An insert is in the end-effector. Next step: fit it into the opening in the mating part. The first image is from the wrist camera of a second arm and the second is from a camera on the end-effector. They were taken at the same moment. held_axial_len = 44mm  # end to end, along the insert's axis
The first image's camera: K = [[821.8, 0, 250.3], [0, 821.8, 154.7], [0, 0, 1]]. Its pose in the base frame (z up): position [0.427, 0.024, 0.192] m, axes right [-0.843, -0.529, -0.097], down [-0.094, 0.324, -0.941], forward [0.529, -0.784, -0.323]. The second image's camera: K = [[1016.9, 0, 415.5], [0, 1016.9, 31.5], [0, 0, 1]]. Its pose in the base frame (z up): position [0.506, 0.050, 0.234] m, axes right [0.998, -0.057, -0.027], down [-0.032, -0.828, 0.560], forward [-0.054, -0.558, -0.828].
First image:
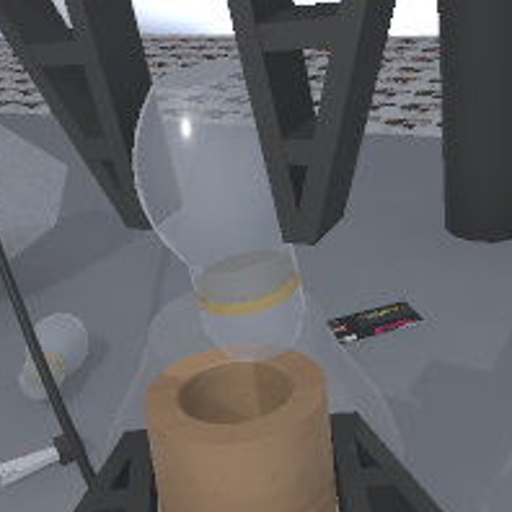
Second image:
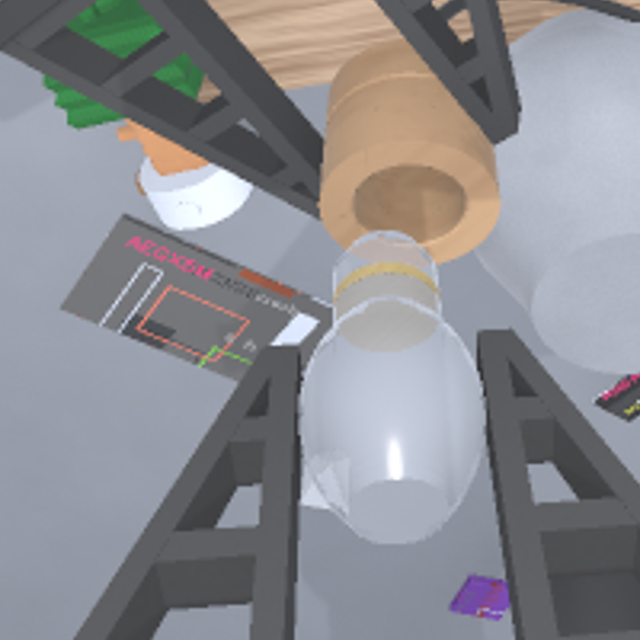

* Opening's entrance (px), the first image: x=235, y=388
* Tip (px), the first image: x=260, y=339
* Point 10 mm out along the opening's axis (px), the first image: x=227, y=332
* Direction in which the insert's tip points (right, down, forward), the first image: [0.21, 0.92, 0.33]
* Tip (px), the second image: x=384, y=259
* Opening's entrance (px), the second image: x=409, y=207
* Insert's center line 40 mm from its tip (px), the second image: x=395, y=484
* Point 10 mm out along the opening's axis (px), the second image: x=410, y=255
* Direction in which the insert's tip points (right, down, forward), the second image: [-0.06, -0.50, 0.87]
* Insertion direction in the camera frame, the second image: [-0.01, -0.60, 0.80]
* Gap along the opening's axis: 8.3 mm
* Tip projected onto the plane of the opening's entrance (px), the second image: x=384, y=220
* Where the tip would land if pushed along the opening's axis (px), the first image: x=266, y=385

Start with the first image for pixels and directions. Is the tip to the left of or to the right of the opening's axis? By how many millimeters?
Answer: Right, 5.0 mm

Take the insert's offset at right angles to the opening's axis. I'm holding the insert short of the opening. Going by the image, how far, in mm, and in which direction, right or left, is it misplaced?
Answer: 5.0 mm, right

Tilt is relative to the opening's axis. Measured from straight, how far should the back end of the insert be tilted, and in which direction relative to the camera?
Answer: 3.4°, away from the camera

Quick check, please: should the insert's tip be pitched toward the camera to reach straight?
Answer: Yes

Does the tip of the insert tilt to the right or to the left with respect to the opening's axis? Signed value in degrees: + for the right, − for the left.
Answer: 6.4

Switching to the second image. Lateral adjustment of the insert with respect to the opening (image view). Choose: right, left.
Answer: Right

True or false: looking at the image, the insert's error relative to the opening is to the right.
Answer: False

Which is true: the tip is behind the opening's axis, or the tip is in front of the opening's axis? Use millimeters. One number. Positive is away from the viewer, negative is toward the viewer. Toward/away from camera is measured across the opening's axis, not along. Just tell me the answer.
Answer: 3.0
